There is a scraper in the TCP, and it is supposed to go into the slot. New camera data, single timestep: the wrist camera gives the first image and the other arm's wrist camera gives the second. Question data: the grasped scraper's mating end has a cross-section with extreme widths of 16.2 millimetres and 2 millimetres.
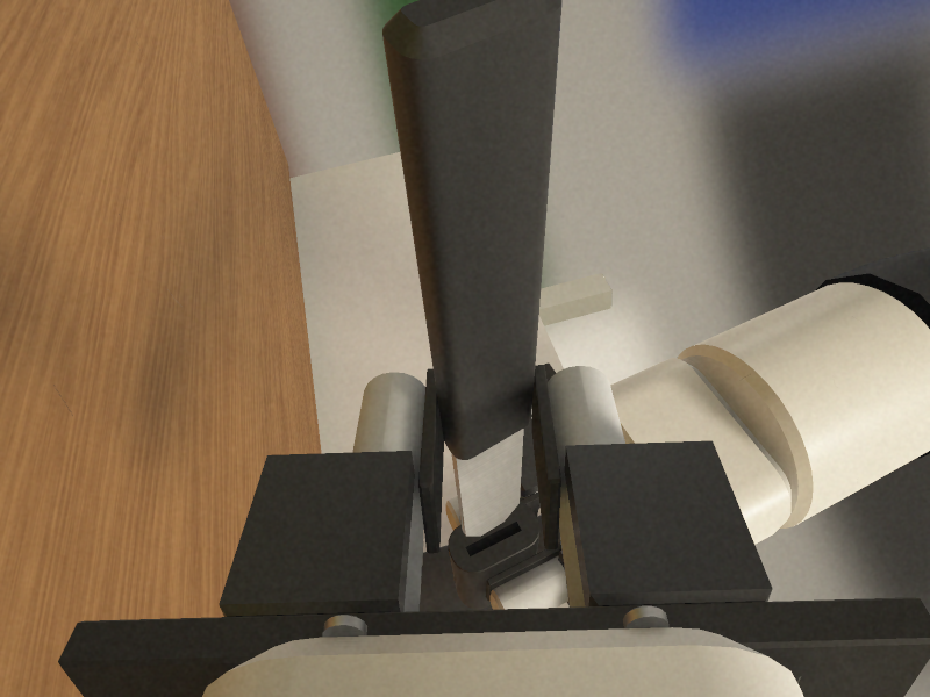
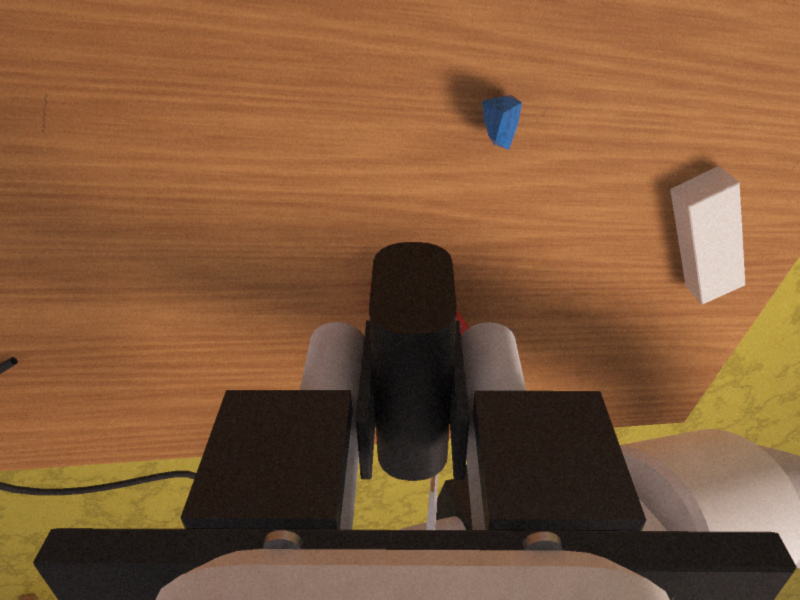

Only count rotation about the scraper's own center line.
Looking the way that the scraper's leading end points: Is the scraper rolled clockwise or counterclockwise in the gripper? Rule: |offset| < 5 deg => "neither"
counterclockwise
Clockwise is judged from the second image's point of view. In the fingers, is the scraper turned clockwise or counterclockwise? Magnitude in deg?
clockwise, 31 deg
